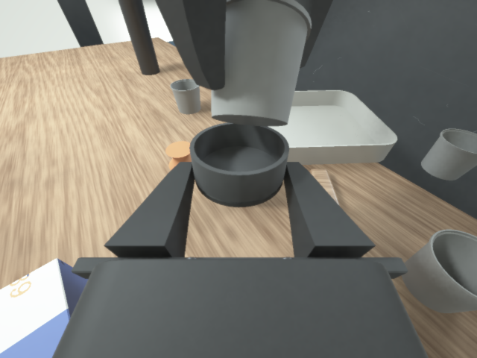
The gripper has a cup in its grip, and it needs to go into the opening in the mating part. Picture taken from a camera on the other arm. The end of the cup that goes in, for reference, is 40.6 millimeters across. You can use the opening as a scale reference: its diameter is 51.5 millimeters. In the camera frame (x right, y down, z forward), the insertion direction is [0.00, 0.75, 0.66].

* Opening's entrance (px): [239, 143]
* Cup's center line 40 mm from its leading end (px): [257, 39]
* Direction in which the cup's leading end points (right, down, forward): [-0.09, 0.98, 0.17]
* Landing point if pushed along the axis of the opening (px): [248, 141]
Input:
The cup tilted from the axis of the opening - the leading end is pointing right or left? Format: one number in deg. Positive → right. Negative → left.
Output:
-4
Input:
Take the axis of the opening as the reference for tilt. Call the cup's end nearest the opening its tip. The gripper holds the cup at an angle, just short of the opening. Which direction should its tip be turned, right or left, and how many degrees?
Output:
Right, 4 degrees
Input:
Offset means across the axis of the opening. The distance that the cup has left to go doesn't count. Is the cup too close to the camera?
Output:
No.
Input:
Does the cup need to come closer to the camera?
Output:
Yes.
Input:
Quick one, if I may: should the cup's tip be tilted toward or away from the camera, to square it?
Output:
Away
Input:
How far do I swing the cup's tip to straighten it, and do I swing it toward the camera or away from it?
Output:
32°, away from the camera
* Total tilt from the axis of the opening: 32°
